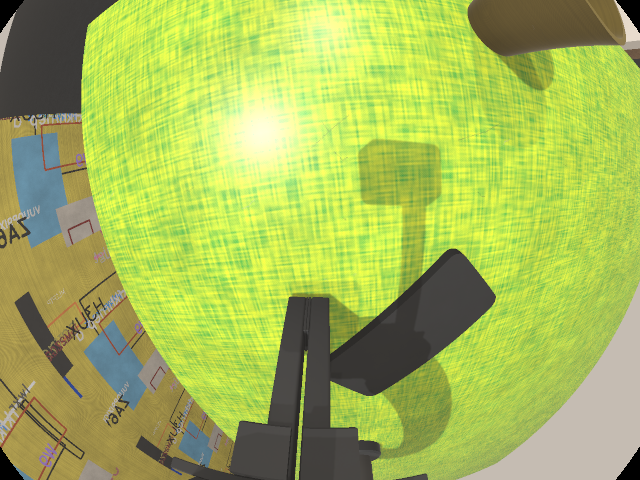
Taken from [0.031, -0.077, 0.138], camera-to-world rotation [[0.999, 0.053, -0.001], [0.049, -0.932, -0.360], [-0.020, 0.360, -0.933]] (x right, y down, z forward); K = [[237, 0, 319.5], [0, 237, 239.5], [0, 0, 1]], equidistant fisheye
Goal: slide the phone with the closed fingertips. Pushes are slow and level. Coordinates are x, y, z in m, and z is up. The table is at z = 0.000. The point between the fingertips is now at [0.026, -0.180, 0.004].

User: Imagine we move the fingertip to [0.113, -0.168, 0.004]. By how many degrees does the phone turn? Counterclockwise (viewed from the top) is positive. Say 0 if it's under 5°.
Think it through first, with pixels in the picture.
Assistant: The push goes from [309, 308] to [430, 296].
In the picture, it goes mostly right.
The center of mass is at [408, 338].
The push's line passes above the center of mass.
Pushing right, above the center of mass, turns it clockwise.
Answer: -22

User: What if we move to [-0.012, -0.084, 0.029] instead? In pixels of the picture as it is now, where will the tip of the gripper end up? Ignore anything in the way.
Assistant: [232, 166]
